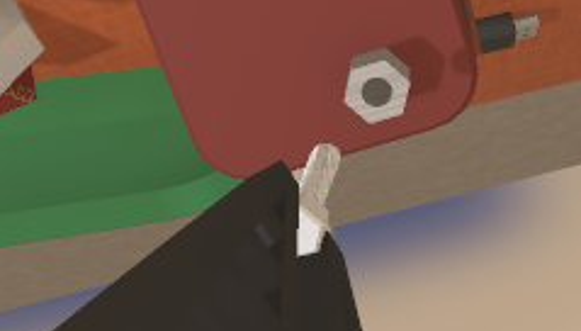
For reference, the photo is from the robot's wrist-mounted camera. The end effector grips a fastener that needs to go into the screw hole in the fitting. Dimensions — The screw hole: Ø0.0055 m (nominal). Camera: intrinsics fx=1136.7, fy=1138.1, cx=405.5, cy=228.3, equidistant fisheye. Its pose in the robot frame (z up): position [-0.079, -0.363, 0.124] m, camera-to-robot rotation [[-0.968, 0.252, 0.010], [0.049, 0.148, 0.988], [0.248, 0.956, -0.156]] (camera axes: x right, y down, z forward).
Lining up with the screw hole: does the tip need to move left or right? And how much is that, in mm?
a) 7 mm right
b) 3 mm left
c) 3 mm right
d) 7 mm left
a
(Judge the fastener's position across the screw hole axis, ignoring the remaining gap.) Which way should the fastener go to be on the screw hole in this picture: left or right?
right
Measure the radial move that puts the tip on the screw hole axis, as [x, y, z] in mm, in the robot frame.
[-8.7, -2.2, -1.6]
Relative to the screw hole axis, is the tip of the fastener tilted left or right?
Right
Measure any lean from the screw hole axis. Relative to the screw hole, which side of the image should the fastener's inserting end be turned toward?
Left
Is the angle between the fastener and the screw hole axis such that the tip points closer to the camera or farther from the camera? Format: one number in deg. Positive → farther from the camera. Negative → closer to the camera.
-1
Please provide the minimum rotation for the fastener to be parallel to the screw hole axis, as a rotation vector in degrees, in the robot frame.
[-1, -3, -5]
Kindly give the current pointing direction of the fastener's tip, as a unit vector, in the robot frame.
[-0.21, 0.81, -0.54]
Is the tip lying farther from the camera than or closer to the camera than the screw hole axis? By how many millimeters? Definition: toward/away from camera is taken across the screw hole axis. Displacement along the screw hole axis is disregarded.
Farther, 6 mm
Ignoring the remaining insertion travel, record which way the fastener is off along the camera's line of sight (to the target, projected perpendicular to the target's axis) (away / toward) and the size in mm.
Away, 6 mm
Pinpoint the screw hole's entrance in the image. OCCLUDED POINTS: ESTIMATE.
[376, 92]
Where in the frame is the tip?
[326, 156]
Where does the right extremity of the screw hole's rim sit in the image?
[392, 94]
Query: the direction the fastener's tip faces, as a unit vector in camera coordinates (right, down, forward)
[0.10, -0.45, 0.89]
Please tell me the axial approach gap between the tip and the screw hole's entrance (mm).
18 mm
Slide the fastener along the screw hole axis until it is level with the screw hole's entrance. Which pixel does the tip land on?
[333, 116]
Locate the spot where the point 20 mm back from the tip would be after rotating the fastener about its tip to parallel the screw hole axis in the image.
[318, 208]
